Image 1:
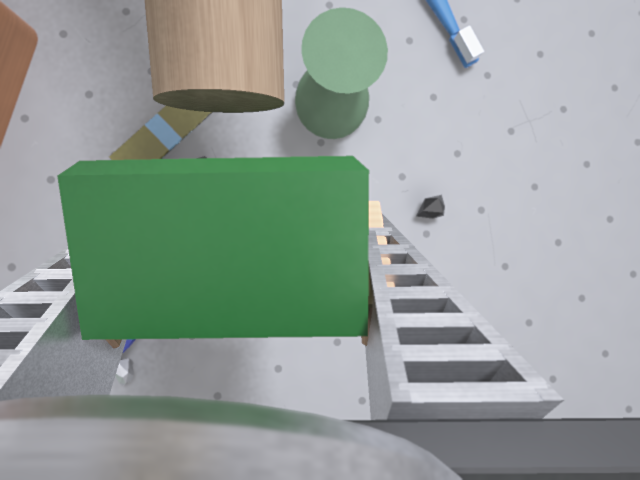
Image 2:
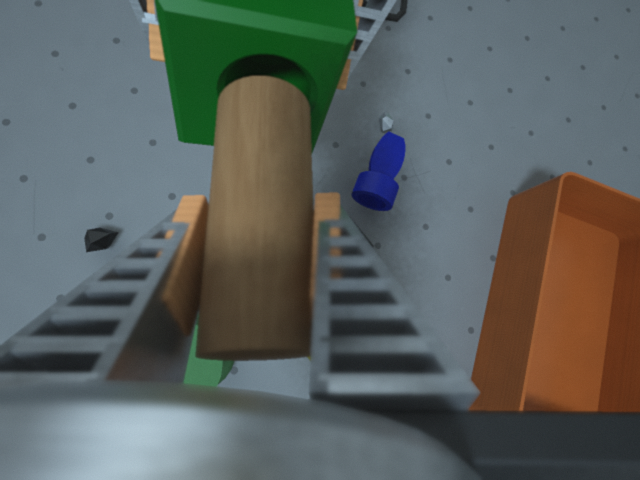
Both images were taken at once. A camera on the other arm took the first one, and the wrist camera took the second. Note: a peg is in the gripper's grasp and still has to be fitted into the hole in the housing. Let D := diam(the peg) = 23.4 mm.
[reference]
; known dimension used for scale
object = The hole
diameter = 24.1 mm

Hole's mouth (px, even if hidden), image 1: (225, 161)
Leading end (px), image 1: (221, 102)
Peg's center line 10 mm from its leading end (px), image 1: (218, 44)
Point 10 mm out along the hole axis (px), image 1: (221, 110)
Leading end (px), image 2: (264, 112)
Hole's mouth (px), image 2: (268, 96)
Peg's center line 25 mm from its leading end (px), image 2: (262, 197)
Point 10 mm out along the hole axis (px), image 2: (268, 124)
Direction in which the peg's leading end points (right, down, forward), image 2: [-0.04, -0.92, 0.38]
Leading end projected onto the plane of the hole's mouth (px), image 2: (265, 81)
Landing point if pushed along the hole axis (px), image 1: (225, 161)

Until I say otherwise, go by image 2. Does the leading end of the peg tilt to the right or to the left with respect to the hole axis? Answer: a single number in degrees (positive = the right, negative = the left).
1

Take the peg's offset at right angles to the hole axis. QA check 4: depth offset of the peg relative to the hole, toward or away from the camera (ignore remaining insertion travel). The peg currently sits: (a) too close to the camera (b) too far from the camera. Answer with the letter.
a

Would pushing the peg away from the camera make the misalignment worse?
No

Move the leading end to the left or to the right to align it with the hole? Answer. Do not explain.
Right

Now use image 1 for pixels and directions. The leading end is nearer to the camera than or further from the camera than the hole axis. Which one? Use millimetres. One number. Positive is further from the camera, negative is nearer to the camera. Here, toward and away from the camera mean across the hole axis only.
-5.4
